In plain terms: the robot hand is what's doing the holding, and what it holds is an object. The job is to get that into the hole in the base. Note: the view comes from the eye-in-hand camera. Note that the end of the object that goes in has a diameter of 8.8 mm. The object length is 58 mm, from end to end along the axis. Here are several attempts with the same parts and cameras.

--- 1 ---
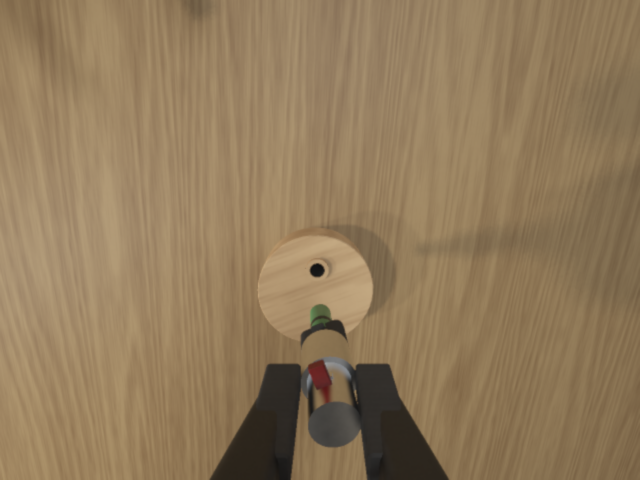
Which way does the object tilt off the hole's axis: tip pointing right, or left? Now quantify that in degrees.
Left, 2°
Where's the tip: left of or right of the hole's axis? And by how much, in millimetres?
0 mm
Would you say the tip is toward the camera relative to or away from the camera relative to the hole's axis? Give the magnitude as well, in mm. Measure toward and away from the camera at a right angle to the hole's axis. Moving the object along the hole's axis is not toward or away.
0 mm
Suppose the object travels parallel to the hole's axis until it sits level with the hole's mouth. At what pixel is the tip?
(317, 270)

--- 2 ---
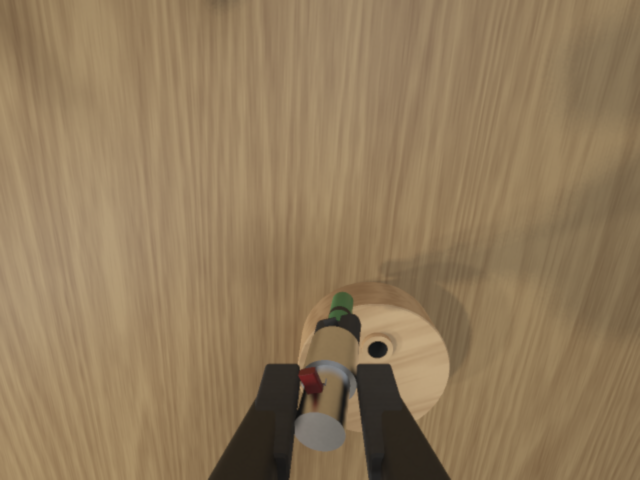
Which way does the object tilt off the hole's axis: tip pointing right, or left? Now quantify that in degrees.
Right, 9°
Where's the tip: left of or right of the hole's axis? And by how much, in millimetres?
Left, 10 mm
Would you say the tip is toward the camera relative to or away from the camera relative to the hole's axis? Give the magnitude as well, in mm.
Toward, 28 mm
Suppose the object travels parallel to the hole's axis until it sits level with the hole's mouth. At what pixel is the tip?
(342, 297)

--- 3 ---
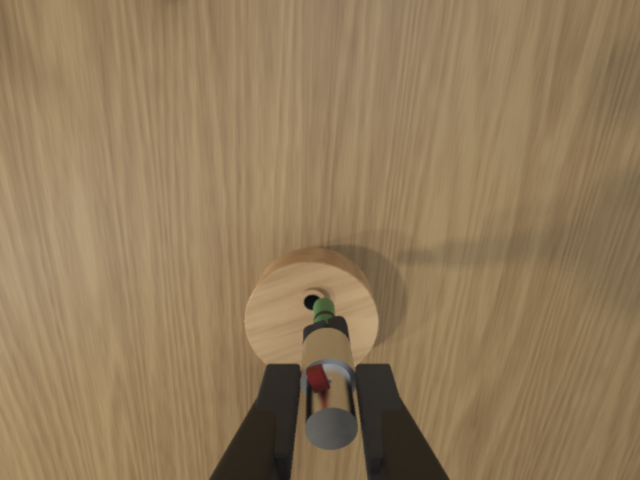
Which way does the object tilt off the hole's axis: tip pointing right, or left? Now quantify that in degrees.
Left, 2°
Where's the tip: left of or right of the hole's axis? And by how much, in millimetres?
Right, 5 mm
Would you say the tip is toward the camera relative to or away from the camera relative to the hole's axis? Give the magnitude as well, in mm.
Toward, 11 mm
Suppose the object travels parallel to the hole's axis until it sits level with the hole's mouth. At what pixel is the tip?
(324, 282)

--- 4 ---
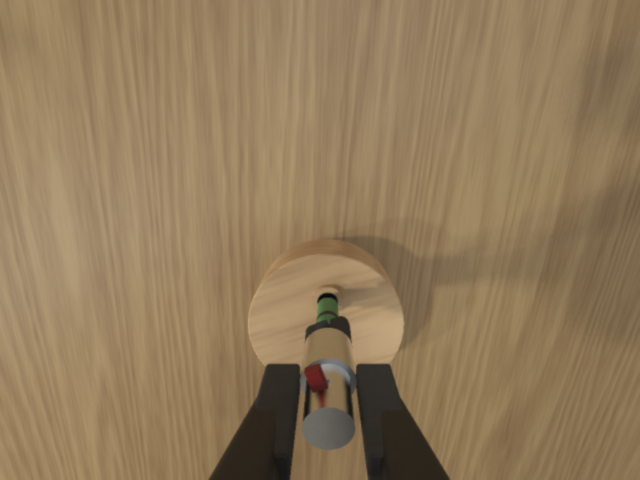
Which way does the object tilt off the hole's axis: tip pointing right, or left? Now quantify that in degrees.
0°
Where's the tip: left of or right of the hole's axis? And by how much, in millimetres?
0 mm
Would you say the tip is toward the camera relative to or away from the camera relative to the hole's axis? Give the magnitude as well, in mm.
0 mm
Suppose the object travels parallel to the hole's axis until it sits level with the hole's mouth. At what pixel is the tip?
(327, 301)

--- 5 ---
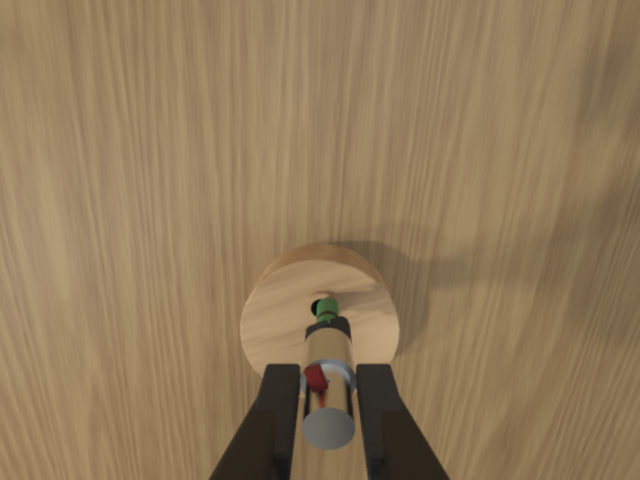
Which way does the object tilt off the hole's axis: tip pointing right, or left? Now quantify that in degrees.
0°
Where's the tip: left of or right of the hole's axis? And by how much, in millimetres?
Right, 3 mm
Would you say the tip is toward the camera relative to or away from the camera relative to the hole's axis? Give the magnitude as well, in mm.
Toward, 1 mm
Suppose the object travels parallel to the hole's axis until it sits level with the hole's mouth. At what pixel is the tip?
(327, 305)

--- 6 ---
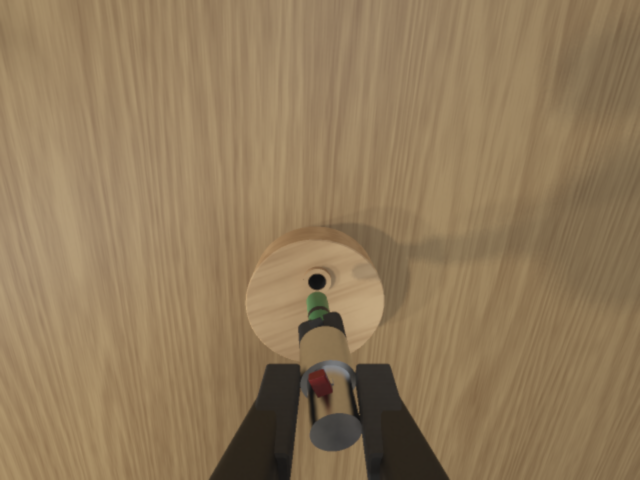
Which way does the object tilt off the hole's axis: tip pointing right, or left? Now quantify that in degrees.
Left, 3°
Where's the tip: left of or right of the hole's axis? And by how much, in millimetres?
0 mm
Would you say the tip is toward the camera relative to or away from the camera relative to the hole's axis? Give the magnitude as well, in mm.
Toward, 3 mm
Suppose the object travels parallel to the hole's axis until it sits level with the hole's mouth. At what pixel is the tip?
(316, 277)

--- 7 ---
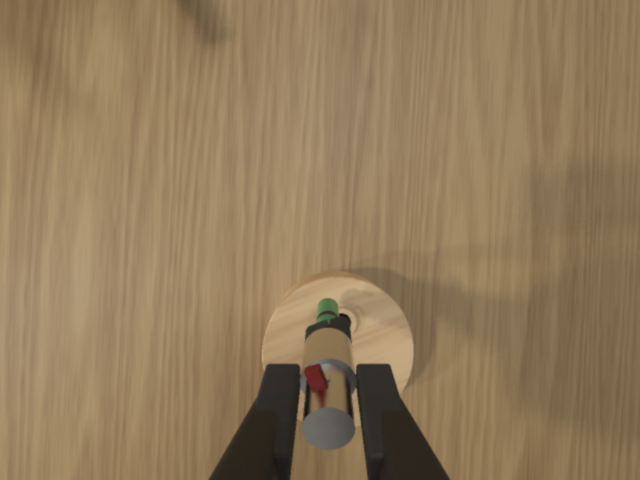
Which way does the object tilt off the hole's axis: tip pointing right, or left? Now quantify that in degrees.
Right, 9°
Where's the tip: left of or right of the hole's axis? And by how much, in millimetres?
Left, 3 mm
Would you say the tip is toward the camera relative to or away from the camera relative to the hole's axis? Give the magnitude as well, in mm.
Toward, 12 mm
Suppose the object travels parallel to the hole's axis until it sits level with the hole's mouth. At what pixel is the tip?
(326, 301)

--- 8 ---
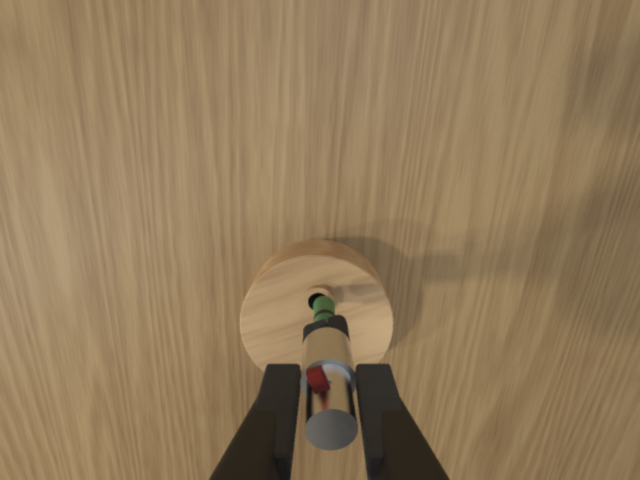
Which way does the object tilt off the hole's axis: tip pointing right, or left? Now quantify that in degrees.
Left, 2°
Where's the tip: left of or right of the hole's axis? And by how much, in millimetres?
Right, 3 mm
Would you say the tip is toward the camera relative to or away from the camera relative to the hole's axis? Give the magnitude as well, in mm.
Toward, 2 mm
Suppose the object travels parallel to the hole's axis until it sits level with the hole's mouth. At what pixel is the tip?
(323, 298)
